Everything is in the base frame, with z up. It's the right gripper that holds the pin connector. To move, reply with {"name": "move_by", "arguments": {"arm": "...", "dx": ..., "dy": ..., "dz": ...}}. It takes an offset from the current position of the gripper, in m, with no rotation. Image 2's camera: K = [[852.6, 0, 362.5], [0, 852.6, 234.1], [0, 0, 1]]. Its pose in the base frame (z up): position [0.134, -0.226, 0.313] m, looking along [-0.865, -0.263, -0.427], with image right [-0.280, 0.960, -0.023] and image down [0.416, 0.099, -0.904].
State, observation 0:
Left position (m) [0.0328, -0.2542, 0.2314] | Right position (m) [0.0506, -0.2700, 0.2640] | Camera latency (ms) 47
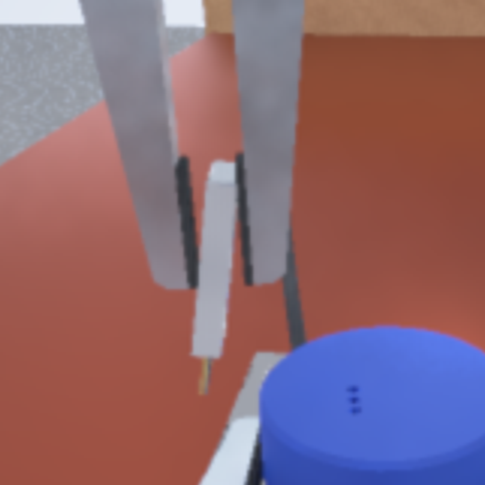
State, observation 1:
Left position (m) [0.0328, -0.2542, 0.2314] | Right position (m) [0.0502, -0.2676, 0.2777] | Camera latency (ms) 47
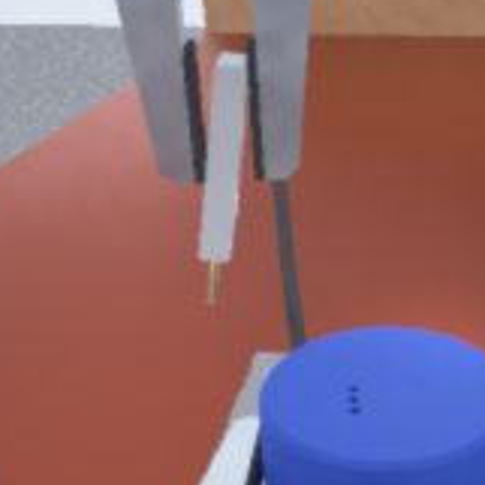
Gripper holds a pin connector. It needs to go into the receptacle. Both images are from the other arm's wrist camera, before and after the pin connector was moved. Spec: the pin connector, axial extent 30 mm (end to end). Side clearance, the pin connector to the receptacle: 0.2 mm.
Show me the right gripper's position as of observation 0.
[0.0506, -0.2700, 0.2640]
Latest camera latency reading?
47 ms
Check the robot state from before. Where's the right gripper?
[0.0502, -0.2676, 0.2777]
